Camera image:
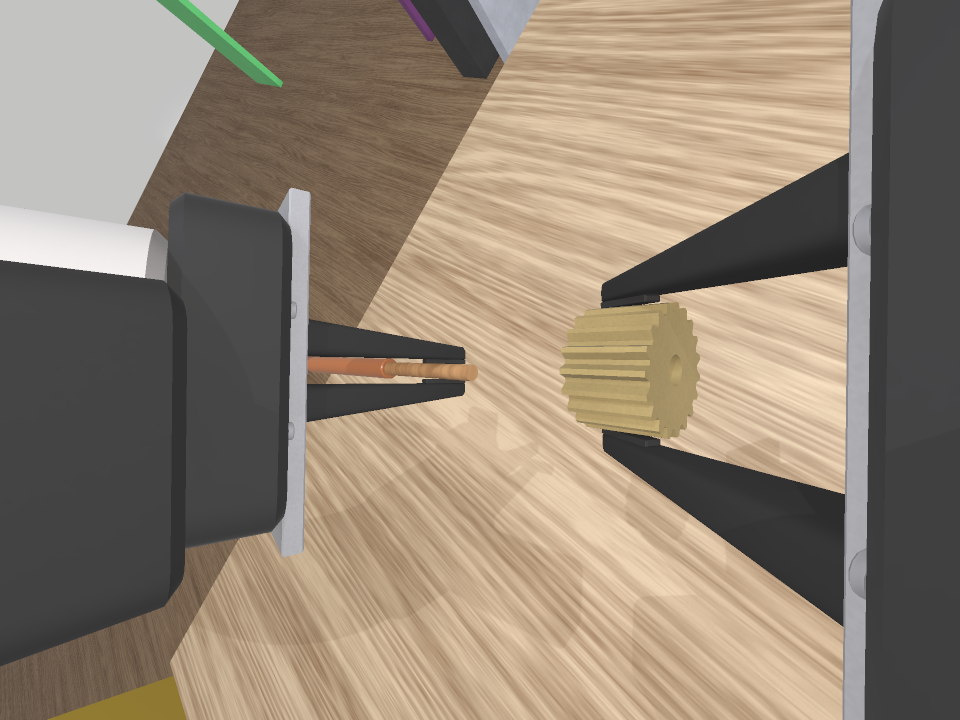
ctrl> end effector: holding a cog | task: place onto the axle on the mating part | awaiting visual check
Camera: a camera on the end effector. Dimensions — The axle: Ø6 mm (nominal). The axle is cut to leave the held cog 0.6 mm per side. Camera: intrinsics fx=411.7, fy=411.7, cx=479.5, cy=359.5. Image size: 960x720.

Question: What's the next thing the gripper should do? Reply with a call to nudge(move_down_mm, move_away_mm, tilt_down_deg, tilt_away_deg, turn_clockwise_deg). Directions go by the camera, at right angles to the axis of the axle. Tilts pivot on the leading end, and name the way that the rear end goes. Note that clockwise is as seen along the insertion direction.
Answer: nudge(3.0, 3.3, 0, 0, 0)
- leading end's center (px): (594, 368)
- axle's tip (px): (472, 372)
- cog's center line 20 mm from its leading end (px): (671, 370)
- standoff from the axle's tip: 51.5 mm
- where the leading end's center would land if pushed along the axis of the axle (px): (465, 364)
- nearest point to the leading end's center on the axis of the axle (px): (600, 379)
